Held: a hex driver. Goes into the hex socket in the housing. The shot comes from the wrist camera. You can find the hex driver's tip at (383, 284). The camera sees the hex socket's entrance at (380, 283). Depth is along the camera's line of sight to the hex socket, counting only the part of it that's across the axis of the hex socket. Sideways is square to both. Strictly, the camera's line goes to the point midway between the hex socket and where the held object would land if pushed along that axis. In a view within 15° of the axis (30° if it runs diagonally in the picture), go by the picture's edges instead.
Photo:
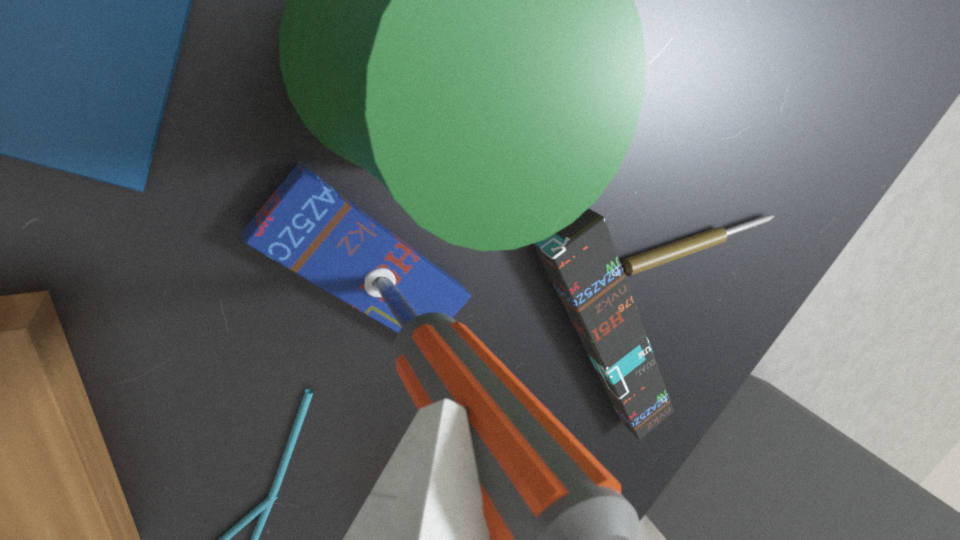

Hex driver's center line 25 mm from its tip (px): (403, 311)
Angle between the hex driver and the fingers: 38°
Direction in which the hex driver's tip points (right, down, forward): [-0.39, -0.30, 0.87]
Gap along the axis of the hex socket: 1.7 mm
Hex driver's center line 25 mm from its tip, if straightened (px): (407, 324)
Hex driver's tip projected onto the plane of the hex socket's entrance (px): (382, 282)

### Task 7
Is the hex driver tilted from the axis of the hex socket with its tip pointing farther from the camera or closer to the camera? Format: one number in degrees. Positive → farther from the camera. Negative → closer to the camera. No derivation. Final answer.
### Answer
10

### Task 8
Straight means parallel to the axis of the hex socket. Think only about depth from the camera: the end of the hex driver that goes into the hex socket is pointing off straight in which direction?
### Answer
Away from the camera

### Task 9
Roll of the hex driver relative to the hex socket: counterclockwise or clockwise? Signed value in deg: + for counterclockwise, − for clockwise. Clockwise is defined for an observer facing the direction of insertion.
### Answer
0
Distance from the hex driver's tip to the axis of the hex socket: 0.7 mm
